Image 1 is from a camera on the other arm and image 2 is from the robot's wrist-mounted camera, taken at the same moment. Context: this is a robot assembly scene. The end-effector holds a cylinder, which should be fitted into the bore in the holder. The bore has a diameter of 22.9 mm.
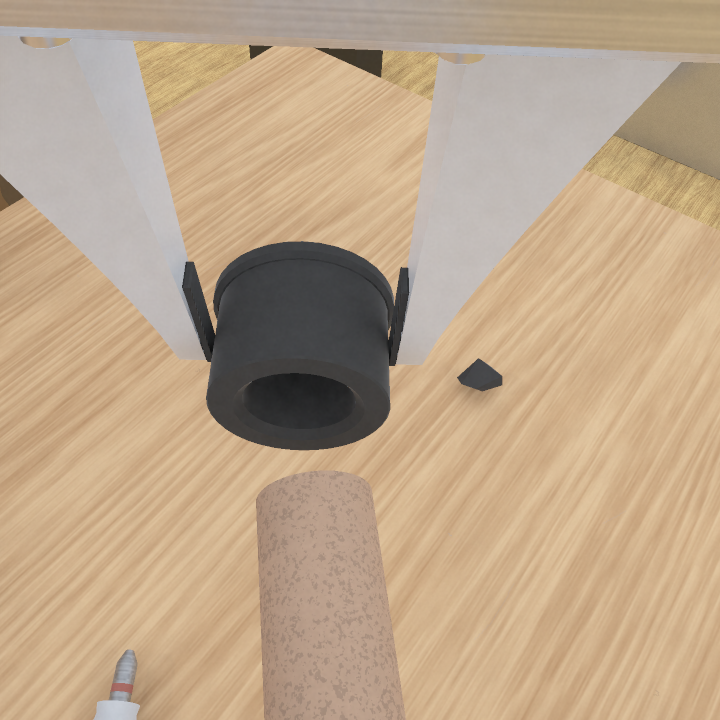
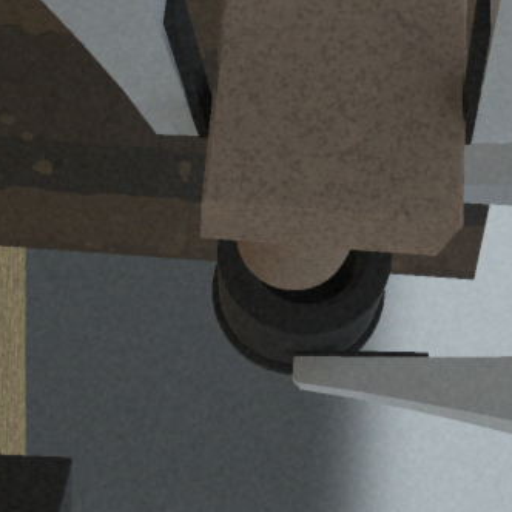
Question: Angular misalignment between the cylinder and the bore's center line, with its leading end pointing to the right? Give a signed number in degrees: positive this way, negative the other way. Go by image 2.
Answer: -3
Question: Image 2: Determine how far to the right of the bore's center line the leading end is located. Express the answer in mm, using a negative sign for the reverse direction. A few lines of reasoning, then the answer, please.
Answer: Leading end at (293, 233), bore at (306, 249)
Gap along the axis ≈ 17.6 mm
Pushed straight in, it lands at (289, 264)
Its miss has a component of 14.2 px to the left
Scale that way ≈ 4.79 px/mm
Offset = 14.2 / 4.79 = 3.0 mm
=> -3.0
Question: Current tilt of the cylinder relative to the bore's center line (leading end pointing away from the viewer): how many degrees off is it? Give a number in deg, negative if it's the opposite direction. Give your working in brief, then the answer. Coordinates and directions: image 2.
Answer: Leading end at (293, 233)
50 mm back along its center line: (322, 151)
If it were straight, that would be at (311, 112)
The difference has a component of 34.7 px toward the viewer
At about 5.88 px/mm, that's 34.7 / 5.88 = 5.9 mm
Its rear end leans asin(5.9 / 50) = 7° that way, so its leading end points away from the viewer
=> 7
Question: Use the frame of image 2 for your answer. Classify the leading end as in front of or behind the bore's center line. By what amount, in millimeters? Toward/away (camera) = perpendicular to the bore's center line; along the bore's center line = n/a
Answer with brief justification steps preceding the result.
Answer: Image 2: leading end at (293, 233), bore at (306, 249)
Image 1: leading end at (314, 498), bore at (298, 409)
Let g be the gap along the axis, d the offset away from image 2's camera, and s the offset to the right in image 2
s ≈ -3.0 mm
In image 2 it looks 2.5 mm out along the axis: 0.36 g + 0.93 d + 0.02 s = 2.5
In image 1 it looks 16.7 mm out along the axis: 0.86 g - 0.01 d - 0.5 s = 16.7
Solving: g = 17.6 mm, d = -4.1 mm
=> in front, 4.1 mm
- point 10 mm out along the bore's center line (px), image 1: (296, 454)
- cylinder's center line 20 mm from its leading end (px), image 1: (324, 604)
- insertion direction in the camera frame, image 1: [0.00, -0.82, 0.57]
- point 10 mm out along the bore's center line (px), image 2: (309, 231)
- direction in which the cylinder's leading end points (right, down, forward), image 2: [-0.19, 0.34, 0.92]
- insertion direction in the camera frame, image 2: [-0.15, 0.45, 0.88]
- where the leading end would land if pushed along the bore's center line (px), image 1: (317, 417)
